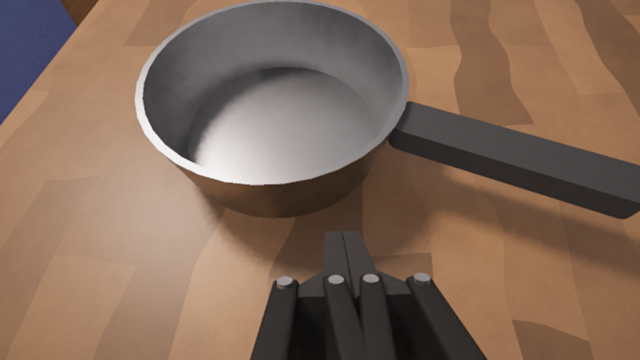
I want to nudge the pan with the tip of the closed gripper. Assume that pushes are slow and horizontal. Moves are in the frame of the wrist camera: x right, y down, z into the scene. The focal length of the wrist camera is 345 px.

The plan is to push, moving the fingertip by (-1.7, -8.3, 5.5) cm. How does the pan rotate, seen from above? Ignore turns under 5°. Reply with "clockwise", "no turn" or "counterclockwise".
counterclockwise

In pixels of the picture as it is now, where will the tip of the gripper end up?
(306, 91)

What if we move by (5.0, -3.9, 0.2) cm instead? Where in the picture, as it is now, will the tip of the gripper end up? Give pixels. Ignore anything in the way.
(459, 163)

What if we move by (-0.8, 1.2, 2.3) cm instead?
(323, 271)
